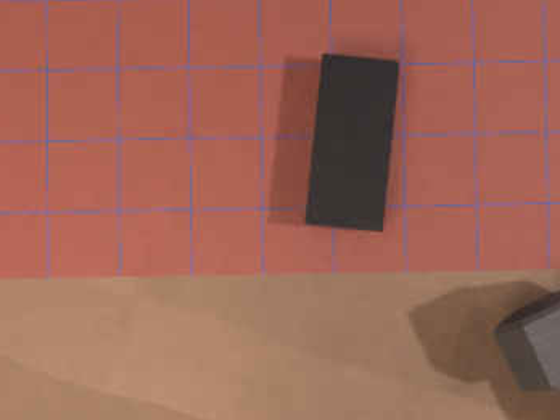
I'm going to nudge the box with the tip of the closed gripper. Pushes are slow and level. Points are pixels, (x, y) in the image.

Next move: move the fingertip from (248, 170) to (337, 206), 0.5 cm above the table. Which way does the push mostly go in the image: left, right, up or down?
right

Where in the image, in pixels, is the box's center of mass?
(353, 144)

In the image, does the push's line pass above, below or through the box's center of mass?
Below it

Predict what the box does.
It slides, and turns counterclockwise by about 30° (seen from above).
